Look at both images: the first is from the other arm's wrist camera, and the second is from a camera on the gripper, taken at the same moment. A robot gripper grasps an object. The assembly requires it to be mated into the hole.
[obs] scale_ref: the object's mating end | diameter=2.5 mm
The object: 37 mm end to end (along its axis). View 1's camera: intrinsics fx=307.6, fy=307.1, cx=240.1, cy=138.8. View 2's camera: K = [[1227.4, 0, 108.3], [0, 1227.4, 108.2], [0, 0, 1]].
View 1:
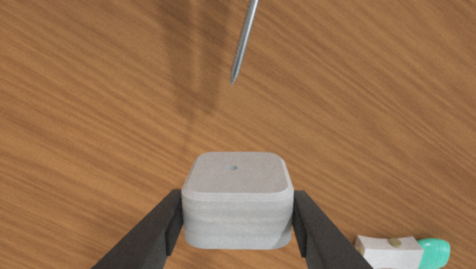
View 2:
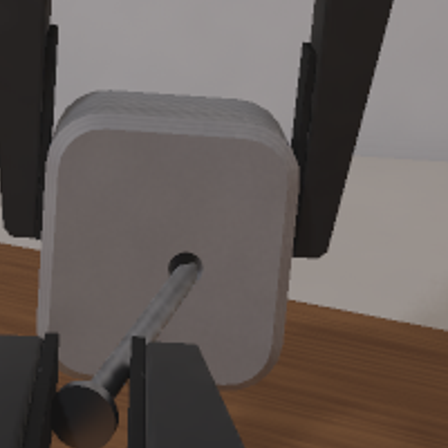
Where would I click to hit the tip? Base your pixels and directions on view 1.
[231, 86]
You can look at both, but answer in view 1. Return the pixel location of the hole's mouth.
[230, 167]
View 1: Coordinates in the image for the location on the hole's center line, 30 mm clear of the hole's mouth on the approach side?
[229, 75]
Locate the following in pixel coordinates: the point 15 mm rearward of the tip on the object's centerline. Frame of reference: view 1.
[246, 29]
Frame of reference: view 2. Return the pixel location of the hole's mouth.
[185, 268]
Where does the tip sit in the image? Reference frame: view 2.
[194, 264]
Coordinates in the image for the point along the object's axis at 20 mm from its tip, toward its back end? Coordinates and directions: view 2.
[142, 335]
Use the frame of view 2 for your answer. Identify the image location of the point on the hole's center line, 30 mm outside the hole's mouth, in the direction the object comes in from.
[195, 364]
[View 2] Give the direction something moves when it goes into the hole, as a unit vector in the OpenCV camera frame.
[0.03, -0.21, 0.98]
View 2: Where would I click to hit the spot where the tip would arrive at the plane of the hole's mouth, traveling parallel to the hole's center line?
[185, 191]
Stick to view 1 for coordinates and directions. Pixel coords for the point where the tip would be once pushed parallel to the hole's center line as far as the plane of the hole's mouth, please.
[231, 181]
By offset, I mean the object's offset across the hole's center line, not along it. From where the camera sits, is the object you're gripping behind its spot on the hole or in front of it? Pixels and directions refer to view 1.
In front
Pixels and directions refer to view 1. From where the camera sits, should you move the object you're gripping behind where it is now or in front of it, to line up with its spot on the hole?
Behind
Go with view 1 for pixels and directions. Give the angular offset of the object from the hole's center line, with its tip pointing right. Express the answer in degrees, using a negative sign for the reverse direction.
-16
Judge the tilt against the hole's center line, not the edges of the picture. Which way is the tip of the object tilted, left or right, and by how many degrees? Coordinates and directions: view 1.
Left, 16 degrees
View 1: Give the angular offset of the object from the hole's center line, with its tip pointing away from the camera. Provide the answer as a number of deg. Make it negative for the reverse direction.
0
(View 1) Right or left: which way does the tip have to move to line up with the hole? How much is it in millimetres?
0 mm
